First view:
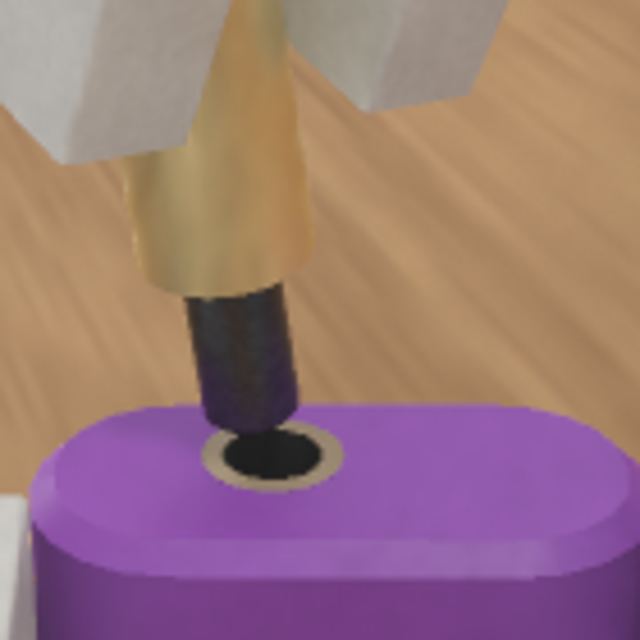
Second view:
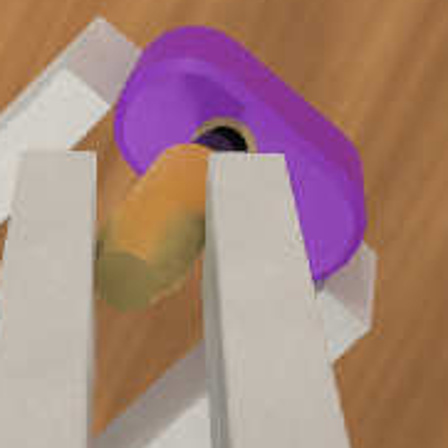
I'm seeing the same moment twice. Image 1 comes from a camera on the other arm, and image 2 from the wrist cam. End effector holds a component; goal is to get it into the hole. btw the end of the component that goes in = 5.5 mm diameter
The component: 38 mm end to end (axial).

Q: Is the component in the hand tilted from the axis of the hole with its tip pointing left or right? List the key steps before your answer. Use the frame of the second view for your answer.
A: Tip at (213, 152)
30 mm back along its center line: (146, 248)
If it were straight, that would be at (191, 255)
The difference has a component of 45.6 px left
At about 10.0 px/mm, that's 45.6 / 10.0 = 4.6 mm
Its tail end leans asin(4.6 / 30) = 9° that way, so its tip points right
Answer: right
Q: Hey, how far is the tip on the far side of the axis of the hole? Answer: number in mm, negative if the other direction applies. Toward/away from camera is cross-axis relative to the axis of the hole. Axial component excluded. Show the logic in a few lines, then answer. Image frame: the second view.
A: The second view: tip at (213, 152), hole at (223, 148)
The first view: tip at (253, 416), hole at (272, 454)
Let g be the gap along the axis, d the offset away from the second view's camera, and s the offset to the right in the second view
s ≈ -1.1 mm
In the second view it looks 0.7 mm out along the axis: 0.35 g + 0.94 d + 0.01 s = 0.7
In the first view it looks 2.2 mm out along the axis: 0.86 g - 0.44 d + 0.25 s = 2.2
Solving: g = 2.7 mm, d = -0.3 mm
Answer: -0.3
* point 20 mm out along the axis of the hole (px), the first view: (270, 130)
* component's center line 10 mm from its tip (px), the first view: (228, 265)
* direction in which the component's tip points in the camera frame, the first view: [0.16, 0.86, 0.48]
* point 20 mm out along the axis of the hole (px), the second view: (211, 211)
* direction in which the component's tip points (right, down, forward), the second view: [0.34, -0.23, 0.91]
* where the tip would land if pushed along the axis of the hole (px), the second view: (215, 144)
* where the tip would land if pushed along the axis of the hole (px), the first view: (253, 457)
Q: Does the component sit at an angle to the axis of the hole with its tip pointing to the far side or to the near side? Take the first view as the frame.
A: far side
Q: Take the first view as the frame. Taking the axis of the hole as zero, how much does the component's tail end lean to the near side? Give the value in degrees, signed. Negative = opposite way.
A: 5
